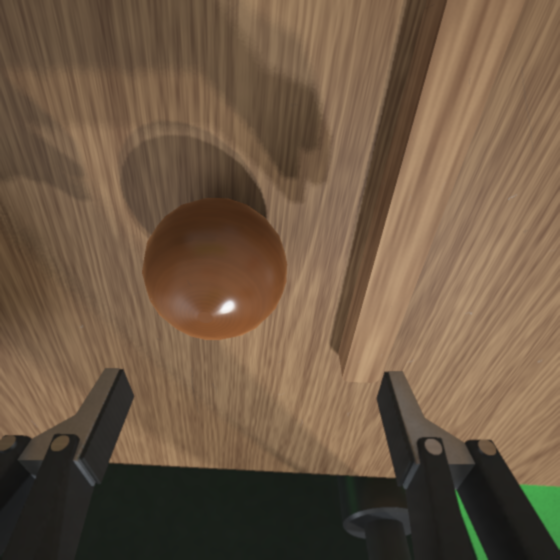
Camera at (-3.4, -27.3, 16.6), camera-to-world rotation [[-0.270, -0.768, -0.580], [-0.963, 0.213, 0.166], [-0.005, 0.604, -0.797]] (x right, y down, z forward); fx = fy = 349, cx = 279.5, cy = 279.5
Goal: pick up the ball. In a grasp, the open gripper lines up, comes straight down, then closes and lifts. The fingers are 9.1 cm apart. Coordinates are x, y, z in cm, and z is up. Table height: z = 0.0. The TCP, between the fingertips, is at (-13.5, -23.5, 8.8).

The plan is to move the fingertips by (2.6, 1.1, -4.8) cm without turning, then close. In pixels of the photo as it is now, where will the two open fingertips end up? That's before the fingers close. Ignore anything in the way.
(114, 258) and (322, 260)

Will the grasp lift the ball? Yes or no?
Yes
